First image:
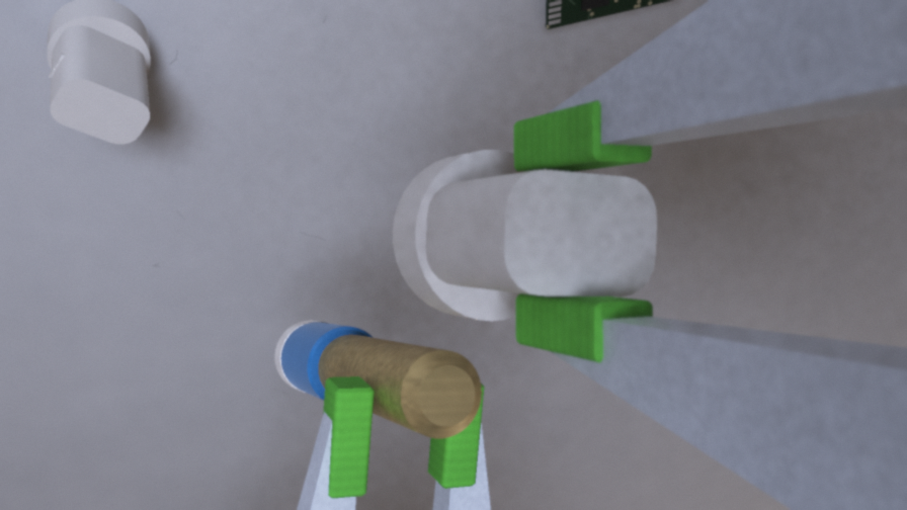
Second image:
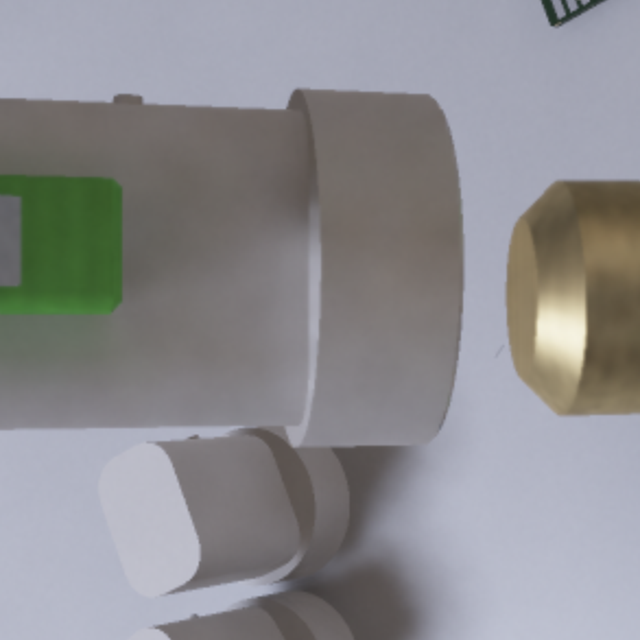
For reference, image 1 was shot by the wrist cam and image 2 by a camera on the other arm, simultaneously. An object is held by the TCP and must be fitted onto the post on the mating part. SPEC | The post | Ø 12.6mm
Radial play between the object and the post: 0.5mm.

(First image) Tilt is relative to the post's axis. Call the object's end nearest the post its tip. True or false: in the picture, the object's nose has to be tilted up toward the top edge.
False

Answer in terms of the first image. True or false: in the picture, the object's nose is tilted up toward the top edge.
True

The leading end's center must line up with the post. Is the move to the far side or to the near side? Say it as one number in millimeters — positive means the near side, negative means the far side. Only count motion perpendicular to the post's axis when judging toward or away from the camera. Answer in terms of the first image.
0.5

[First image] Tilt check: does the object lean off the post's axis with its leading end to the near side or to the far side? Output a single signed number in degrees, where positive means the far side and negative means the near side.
-1
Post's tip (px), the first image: [447, 395]
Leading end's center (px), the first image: [466, 235]
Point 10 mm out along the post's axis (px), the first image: [478, 404]
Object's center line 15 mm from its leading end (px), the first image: [519, 235]
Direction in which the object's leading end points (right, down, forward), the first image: [-0.42, -0.02, 0.91]
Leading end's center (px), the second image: [426, 270]
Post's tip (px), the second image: [521, 298]
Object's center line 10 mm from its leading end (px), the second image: [269, 268]
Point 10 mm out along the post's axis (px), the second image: [330, 300]
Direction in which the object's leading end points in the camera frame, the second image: [0.95, 0.00, 0.32]
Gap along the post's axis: 1.7 mm
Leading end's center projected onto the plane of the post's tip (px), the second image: [452, 270]
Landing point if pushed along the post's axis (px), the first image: [462, 236]

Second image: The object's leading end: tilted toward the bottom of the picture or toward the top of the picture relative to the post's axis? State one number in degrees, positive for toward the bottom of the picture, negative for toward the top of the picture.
1
